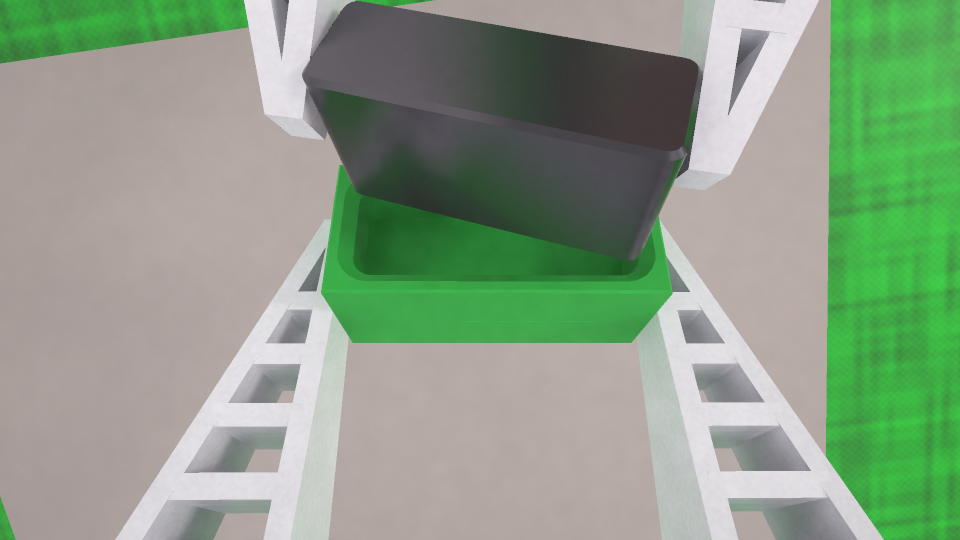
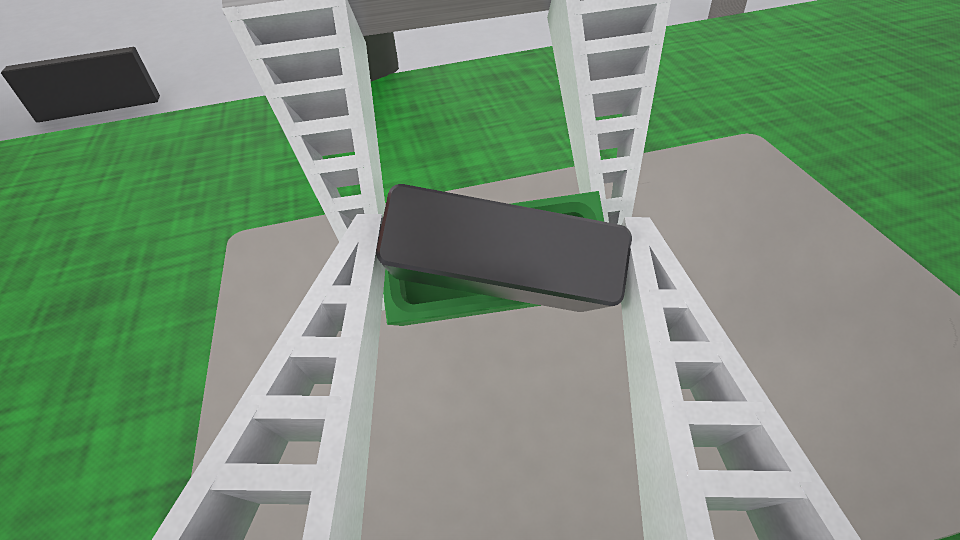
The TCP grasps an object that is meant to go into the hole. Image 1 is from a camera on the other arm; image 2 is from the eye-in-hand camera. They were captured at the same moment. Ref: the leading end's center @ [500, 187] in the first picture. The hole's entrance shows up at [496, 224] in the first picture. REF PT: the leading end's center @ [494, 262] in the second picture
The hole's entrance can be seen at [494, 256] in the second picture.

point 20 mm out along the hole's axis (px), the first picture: [502, 140]
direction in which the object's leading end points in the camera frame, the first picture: [0.06, 0.44, 0.89]
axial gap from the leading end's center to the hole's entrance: 6.6 mm
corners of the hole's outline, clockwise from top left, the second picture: [392, 236], [586, 208], [598, 276], [401, 305]
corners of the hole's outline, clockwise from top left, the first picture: [358, 181], [631, 182], [645, 269], [348, 269]
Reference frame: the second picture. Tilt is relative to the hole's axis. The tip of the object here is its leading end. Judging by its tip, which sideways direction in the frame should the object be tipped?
Right
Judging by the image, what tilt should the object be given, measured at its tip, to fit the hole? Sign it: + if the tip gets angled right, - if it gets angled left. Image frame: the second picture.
4°
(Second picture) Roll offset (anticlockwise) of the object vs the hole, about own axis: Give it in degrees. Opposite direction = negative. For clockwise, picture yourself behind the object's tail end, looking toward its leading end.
-18
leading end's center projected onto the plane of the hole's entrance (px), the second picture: [493, 266]
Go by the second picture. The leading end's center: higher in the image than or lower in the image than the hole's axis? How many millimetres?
2.4 mm lower
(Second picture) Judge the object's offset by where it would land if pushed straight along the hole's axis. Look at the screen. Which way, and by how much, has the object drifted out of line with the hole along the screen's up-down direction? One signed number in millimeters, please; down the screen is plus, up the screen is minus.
+2.4 mm
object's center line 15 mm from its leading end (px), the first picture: [498, 117]
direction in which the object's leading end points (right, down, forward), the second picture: [-0.06, 0.13, 0.99]
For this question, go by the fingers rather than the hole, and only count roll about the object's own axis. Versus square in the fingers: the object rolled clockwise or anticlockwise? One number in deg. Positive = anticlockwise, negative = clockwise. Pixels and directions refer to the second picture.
-9
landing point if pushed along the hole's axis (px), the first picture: [499, 211]
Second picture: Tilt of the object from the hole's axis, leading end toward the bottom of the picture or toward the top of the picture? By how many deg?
1° down
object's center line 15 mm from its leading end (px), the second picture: [501, 251]
